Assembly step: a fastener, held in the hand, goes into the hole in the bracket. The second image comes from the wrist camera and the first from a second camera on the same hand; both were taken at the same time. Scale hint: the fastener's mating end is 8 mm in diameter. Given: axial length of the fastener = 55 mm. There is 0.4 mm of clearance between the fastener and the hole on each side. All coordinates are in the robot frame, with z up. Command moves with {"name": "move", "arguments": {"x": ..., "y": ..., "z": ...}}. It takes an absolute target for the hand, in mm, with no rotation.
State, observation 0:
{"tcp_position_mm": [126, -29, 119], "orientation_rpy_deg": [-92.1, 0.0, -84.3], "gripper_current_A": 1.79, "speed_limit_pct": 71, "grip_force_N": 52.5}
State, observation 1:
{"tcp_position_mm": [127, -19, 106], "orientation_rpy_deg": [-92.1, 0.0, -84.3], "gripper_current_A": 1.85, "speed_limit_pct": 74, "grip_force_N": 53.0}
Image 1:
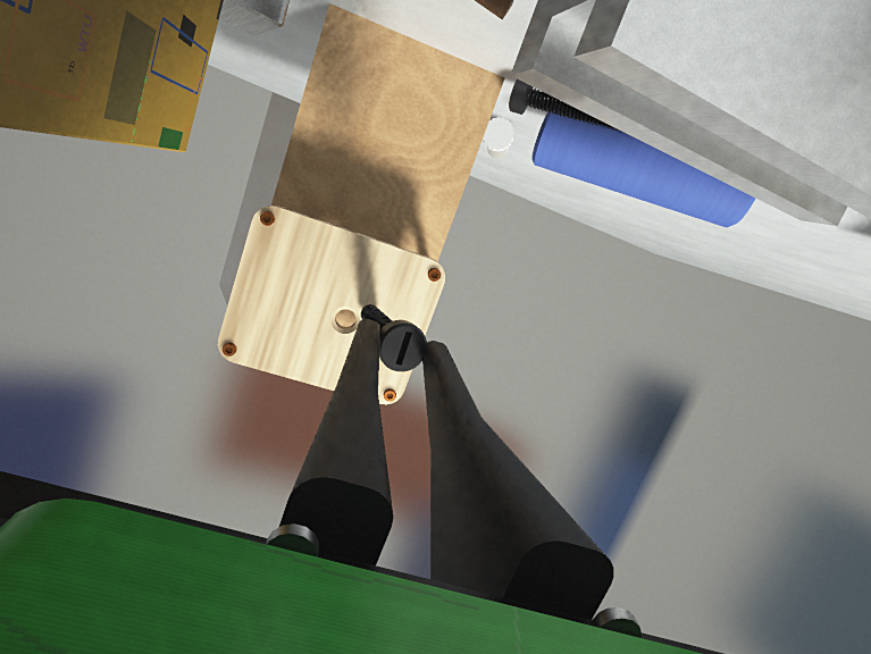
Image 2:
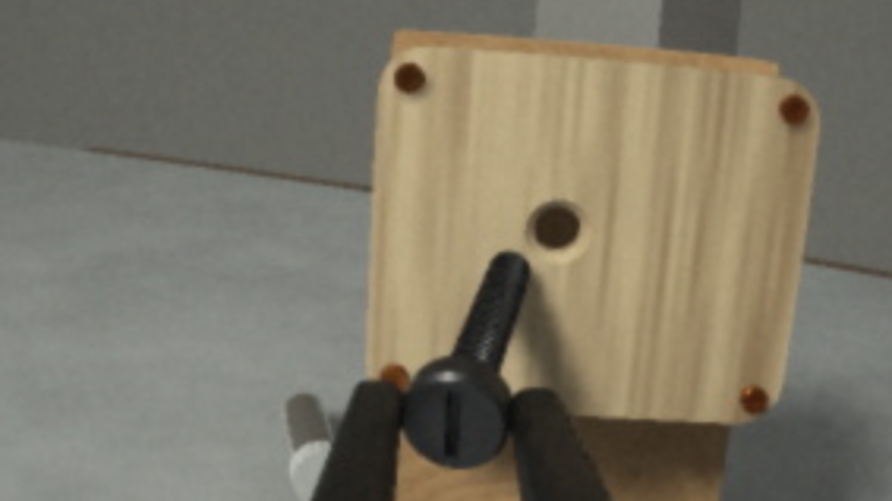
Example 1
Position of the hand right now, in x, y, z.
[127, -19, 106]
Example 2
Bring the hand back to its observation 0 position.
{"name": "move", "arguments": {"x": 126, "y": -29, "z": 119}}
